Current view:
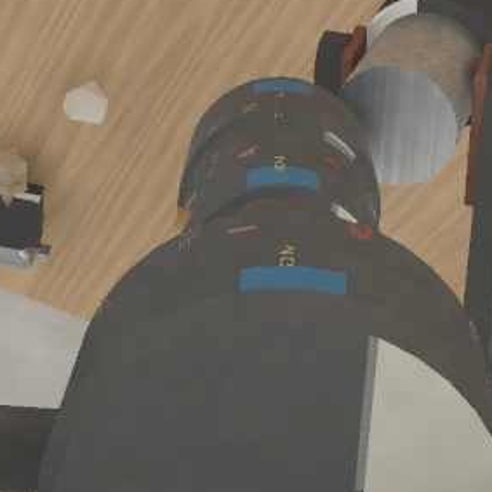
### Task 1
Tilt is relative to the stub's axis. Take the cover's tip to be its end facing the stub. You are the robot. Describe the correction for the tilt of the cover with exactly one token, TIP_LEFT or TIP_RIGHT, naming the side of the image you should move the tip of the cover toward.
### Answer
TIP_RIGHT
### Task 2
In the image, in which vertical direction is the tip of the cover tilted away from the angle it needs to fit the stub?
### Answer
Down
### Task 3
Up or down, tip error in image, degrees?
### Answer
Down 10°
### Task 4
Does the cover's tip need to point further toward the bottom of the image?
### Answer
No
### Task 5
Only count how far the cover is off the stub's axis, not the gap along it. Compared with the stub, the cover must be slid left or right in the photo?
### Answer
Right
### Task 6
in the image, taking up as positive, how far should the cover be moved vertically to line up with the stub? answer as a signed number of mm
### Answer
+4.6 mm
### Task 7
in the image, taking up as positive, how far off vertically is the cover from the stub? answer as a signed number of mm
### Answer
-4.6 mm
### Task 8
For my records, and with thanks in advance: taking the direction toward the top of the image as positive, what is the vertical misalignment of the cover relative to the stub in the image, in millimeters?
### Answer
-4.6 mm
